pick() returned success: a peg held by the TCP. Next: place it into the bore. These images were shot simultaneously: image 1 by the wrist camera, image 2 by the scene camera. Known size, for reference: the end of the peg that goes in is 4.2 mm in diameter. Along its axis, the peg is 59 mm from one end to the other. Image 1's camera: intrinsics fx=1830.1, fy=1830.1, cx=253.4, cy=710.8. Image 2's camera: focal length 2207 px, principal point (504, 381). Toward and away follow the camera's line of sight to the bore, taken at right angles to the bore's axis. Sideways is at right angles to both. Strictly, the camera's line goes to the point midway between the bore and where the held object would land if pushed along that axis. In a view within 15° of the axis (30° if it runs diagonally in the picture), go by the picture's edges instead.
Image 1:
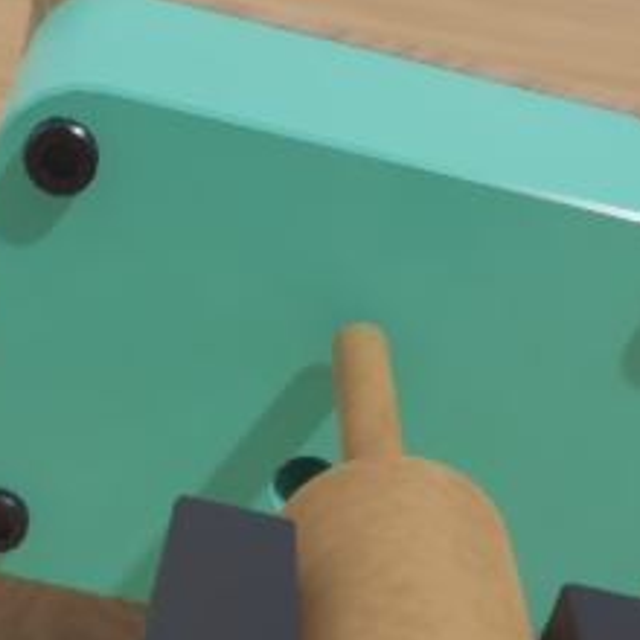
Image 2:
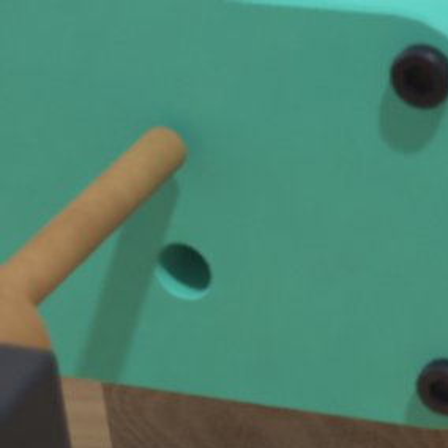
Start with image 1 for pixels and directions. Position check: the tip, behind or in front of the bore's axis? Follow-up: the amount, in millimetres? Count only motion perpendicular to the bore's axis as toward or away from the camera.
In front, 12 mm
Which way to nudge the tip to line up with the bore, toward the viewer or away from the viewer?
Away
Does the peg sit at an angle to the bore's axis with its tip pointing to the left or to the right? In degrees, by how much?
0°
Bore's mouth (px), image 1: (306, 488)
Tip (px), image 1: (359, 348)
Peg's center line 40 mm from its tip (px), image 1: (392, 617)
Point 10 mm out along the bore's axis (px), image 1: (309, 548)
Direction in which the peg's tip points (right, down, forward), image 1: [0.00, -0.56, 0.83]
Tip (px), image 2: (164, 149)
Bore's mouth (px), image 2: (182, 271)
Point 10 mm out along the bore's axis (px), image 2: (133, 323)
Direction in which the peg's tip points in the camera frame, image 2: [0.32, -0.51, 0.80]
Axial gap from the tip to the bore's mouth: 1 mm
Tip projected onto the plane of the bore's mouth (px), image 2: (171, 142)
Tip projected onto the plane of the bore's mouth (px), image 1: (358, 341)
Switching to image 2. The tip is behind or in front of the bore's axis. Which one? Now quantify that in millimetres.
In front, 10 mm
